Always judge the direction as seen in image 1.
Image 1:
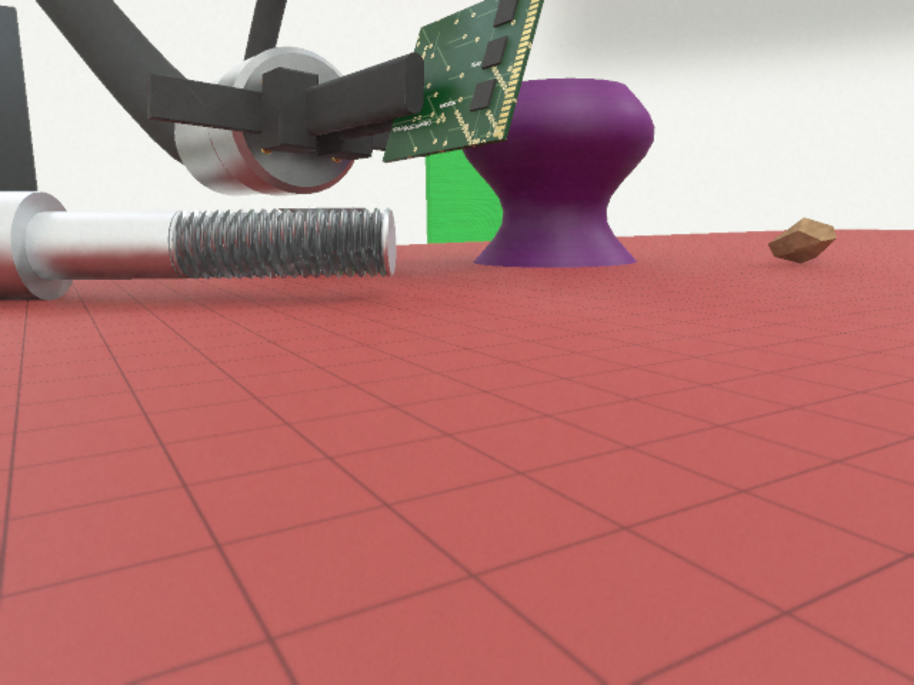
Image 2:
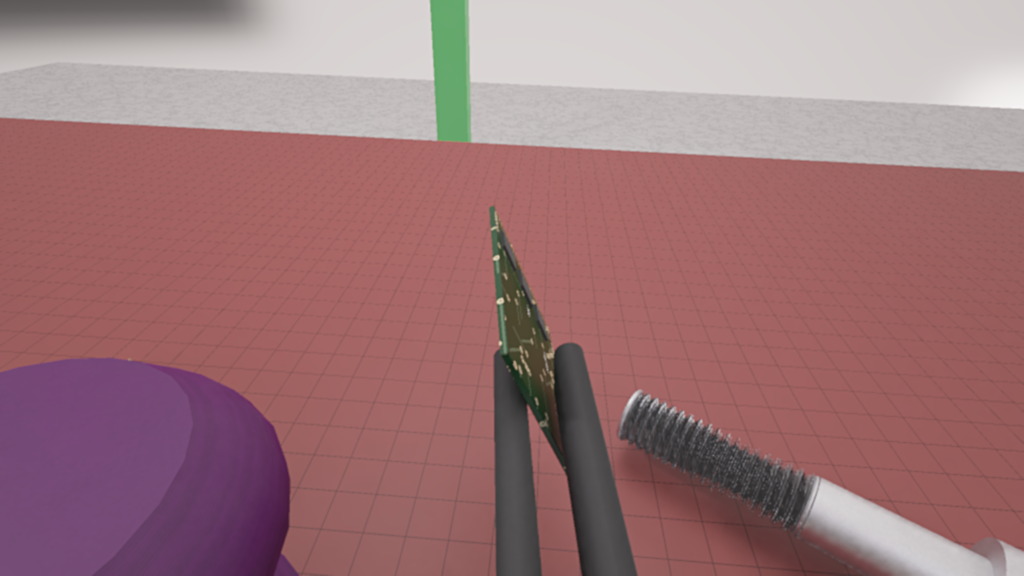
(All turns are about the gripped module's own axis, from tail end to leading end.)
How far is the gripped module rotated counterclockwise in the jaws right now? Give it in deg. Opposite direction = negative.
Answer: -18.1
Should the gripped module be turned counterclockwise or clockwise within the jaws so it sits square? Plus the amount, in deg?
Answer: Counterclockwise, 18.1°
